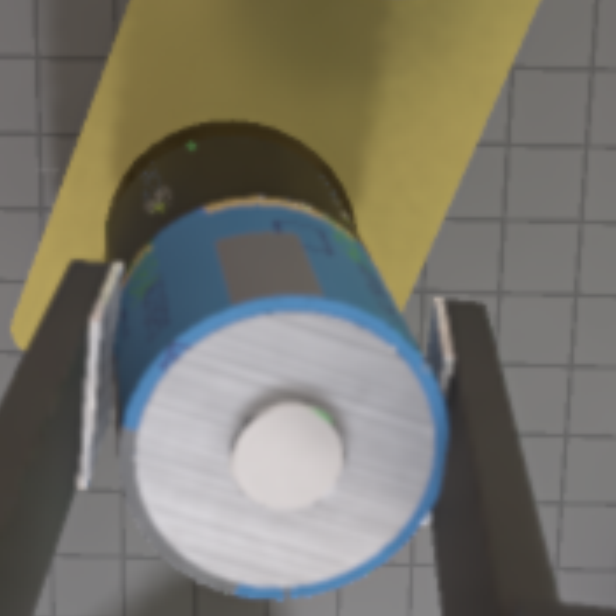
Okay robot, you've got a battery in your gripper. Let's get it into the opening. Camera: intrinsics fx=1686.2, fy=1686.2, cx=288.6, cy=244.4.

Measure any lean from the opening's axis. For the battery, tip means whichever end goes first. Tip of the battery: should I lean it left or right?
Right.
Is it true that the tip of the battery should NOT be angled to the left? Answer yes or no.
yes
